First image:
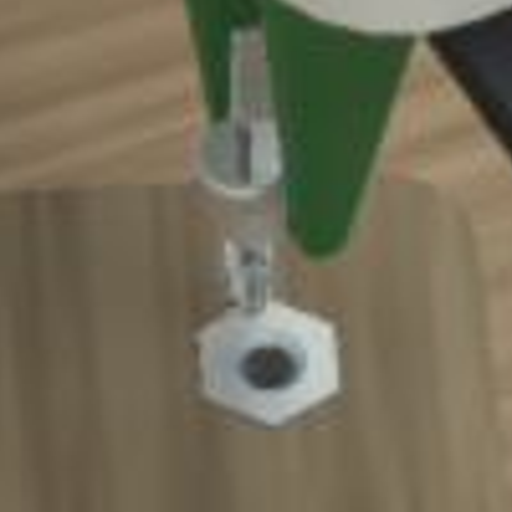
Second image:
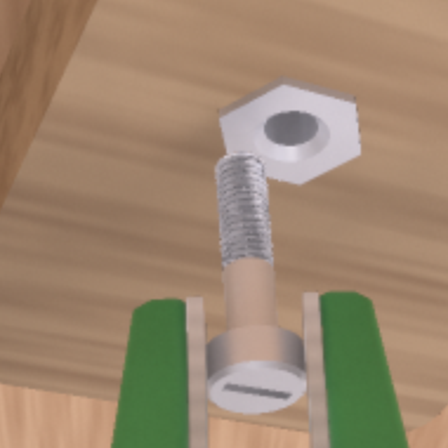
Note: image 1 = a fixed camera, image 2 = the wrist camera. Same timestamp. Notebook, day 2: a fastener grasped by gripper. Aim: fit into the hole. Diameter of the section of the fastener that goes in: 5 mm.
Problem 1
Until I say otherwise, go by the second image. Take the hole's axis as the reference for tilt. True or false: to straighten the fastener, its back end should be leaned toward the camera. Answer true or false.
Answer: true

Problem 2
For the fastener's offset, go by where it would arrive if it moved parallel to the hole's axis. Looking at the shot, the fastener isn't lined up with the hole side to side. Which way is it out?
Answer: Left

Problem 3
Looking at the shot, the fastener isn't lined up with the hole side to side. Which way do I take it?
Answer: Right
